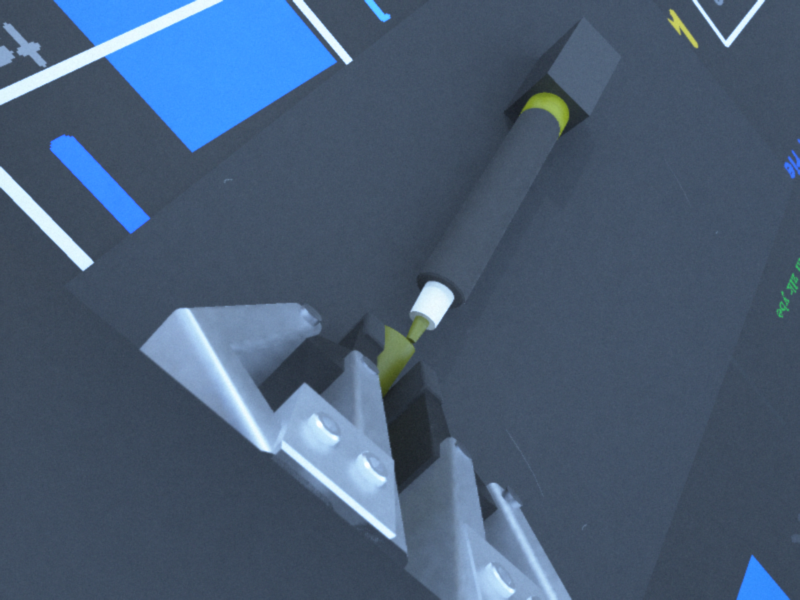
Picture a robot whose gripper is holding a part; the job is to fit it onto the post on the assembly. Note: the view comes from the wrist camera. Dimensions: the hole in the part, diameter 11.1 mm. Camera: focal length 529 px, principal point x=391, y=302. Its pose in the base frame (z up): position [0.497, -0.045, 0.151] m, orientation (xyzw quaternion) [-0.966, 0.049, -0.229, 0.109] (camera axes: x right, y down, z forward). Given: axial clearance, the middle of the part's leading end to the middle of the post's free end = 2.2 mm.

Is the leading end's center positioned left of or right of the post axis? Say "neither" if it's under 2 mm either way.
Left
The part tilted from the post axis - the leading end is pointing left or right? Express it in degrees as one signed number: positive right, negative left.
3.4
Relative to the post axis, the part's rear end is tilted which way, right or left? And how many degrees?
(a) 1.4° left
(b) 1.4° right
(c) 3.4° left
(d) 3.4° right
c
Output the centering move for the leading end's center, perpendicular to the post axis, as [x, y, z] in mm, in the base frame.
[3.1, -2.7, -0.1]
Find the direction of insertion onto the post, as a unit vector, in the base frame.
[0.67, 0.74, 0.00]
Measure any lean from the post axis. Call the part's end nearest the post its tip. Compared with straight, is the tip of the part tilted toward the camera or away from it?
The tip is tilted 8.1° toward the camera.
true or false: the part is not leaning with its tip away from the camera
true
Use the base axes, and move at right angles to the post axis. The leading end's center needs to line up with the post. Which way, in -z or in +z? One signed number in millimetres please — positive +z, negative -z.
-0.1
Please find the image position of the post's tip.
x=410, y=340
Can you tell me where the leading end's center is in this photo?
x=396, y=338
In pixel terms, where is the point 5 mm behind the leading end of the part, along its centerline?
x=386, y=351
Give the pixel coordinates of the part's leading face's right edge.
x=415, y=351
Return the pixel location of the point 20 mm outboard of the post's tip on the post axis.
x=376, y=397
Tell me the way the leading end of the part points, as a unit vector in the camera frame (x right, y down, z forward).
[0.56, -0.77, 0.31]
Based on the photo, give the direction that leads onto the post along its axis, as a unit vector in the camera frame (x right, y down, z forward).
[0.49, -0.75, 0.44]
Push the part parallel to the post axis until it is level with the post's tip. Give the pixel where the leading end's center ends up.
x=399, y=332
